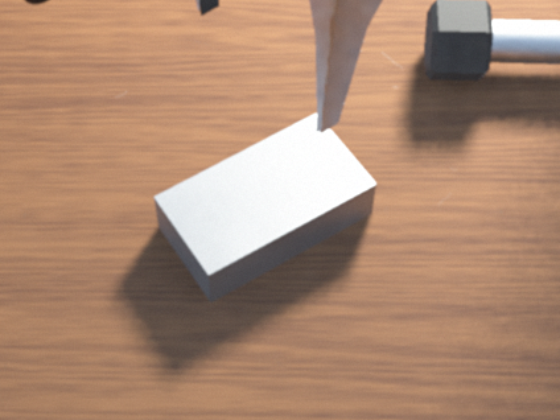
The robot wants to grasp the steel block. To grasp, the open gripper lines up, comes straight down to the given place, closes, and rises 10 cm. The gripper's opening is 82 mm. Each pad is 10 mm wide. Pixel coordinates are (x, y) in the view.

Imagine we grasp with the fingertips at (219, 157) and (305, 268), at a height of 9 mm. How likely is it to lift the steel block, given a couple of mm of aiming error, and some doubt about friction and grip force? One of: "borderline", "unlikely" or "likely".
likely
